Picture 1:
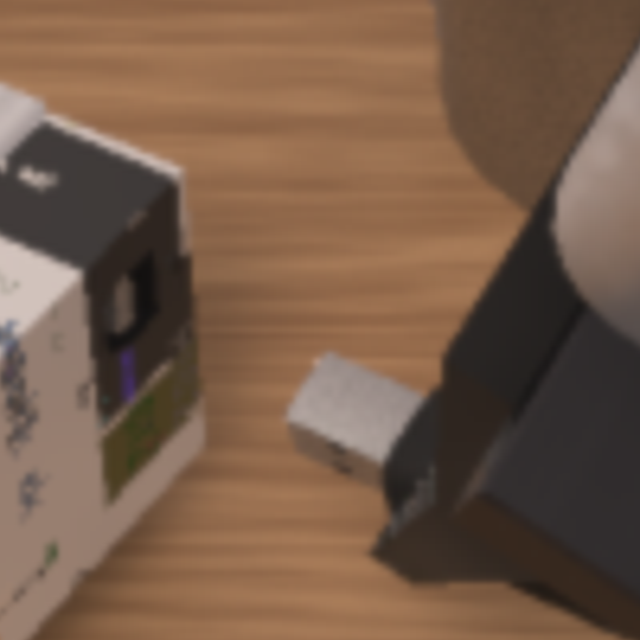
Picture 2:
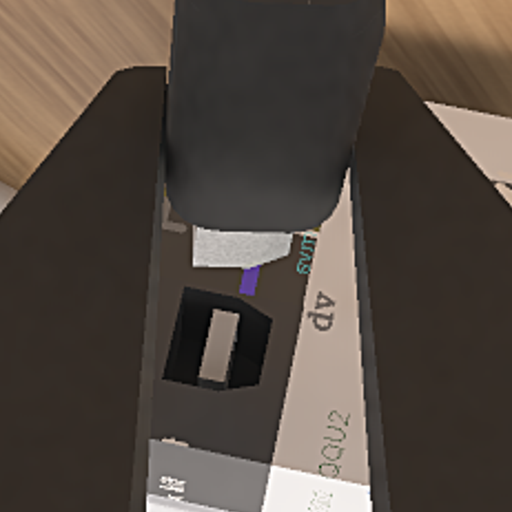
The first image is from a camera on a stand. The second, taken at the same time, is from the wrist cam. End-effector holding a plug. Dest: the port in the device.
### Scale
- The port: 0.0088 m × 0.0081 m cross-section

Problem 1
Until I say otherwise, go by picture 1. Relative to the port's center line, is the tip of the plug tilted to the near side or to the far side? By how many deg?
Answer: 1° to the far side

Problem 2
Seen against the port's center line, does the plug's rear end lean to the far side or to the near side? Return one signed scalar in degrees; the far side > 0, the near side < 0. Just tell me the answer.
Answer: -1

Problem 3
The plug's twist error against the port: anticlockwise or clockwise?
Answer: The twist error is anticlockwise.

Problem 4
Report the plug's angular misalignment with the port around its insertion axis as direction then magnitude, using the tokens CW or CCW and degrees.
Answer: CCW 11

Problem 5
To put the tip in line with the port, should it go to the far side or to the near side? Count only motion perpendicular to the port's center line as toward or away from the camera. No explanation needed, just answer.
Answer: near side

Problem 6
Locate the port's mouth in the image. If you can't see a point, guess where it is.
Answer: (131, 306)

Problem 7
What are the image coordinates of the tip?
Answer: (310, 404)

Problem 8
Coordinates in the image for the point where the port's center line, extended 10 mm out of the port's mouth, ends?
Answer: (221, 345)

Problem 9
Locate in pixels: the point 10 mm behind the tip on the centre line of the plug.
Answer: (401, 446)

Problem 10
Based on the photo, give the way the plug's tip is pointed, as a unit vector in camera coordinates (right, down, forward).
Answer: [-0.87, -0.37, 0.33]

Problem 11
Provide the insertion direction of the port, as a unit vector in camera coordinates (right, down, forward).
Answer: [-0.88, -0.35, 0.31]

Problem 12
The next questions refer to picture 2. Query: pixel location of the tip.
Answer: (240, 221)

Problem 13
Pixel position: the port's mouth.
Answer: (219, 341)

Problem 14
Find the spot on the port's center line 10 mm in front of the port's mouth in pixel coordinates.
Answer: (224, 296)

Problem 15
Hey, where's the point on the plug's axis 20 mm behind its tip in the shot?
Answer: (261, 97)

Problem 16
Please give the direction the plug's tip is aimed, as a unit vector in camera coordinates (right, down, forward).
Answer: [-0.04, 0.47, 0.88]

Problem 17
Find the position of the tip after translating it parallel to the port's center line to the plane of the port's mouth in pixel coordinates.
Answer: (228, 319)

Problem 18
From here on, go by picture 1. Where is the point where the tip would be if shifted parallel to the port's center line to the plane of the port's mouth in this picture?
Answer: (130, 325)

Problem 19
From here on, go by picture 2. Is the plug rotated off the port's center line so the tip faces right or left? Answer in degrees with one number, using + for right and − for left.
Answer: -1
